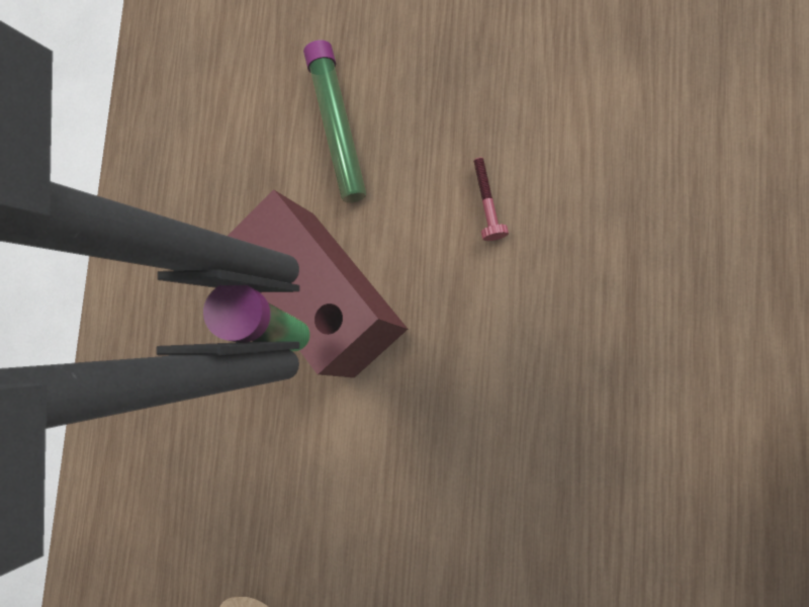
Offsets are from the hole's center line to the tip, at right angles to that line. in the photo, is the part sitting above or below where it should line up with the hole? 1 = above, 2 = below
2
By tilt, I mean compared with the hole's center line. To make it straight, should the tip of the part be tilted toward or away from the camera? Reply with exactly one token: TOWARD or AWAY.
TOWARD
